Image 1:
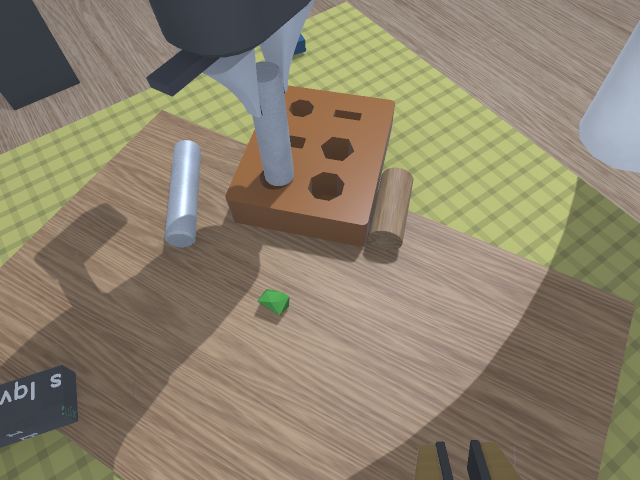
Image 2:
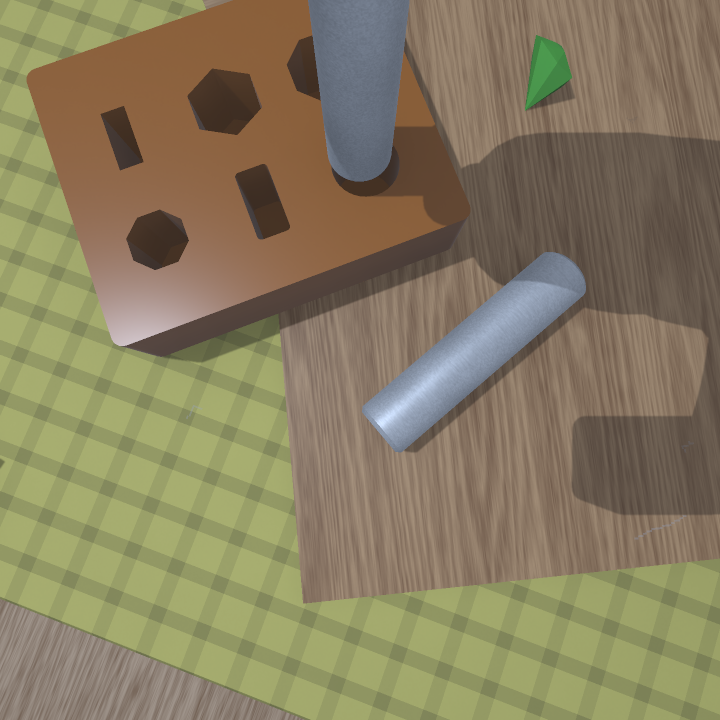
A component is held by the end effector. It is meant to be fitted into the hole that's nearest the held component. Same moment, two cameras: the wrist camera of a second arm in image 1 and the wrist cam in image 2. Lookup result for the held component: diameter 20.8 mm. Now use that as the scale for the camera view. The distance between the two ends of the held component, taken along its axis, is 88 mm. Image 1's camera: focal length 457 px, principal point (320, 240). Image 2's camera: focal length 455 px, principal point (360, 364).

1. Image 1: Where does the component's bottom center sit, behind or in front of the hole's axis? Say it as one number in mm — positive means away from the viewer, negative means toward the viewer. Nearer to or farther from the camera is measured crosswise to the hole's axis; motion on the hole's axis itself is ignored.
-1
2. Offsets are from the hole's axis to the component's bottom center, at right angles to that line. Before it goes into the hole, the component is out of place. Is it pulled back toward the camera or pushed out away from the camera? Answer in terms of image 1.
Pulled back
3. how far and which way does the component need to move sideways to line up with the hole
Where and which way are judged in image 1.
3 mm left
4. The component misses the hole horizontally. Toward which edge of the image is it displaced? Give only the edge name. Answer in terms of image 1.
right
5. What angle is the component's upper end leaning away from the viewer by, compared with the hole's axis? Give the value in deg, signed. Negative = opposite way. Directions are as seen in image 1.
0.0
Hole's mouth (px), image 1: (275, 177)
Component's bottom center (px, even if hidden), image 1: (279, 175)
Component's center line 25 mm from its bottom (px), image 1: (275, 151)
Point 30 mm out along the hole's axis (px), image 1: (269, 147)
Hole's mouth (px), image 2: (365, 163)
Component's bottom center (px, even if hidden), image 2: (359, 153)
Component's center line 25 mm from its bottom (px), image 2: (359, 101)
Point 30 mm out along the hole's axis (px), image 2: (366, 102)
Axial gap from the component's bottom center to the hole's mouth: 1 mm
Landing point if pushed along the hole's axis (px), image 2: (359, 155)
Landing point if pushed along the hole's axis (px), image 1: (279, 177)
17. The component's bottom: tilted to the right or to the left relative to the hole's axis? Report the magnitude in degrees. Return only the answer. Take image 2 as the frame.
0.0 degrees
